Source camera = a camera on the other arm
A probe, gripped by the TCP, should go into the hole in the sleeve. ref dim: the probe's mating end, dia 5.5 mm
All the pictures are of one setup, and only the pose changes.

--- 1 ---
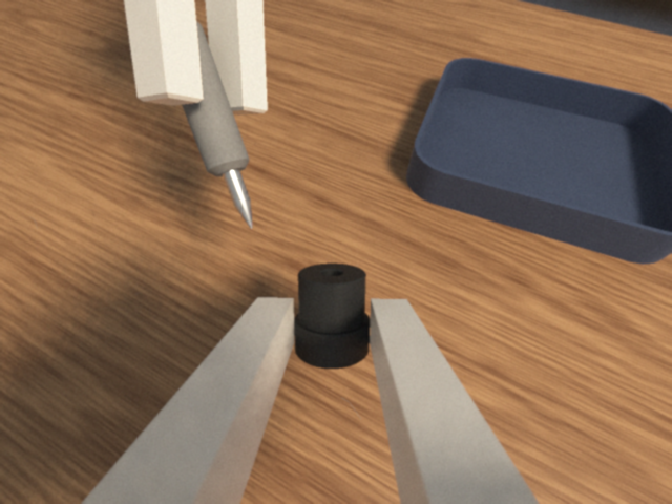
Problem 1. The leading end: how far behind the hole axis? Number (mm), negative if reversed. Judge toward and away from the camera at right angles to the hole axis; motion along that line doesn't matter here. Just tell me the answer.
20
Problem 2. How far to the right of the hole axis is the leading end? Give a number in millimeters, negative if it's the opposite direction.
-23
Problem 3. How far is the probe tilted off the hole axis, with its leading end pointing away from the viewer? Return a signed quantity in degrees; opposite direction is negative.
-8.0
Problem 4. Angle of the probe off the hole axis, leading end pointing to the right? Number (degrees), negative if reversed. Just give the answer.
17.3

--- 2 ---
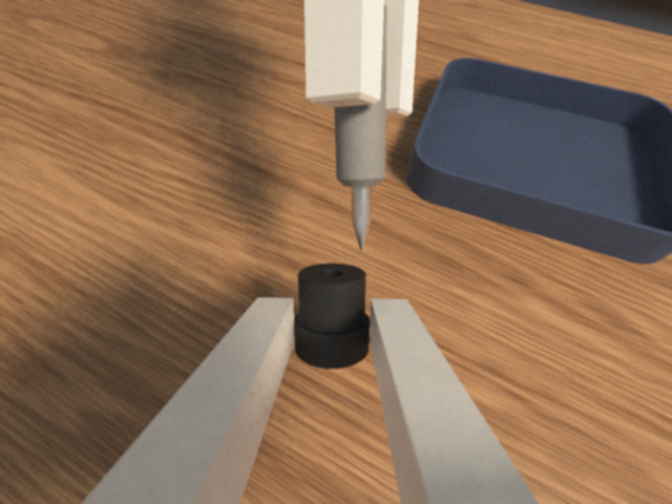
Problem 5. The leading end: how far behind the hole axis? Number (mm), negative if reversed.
5
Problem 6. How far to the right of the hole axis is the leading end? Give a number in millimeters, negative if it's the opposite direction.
8
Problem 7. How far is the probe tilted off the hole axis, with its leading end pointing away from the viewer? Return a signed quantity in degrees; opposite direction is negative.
0.5
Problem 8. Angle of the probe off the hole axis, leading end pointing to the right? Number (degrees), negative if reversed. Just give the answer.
2.1
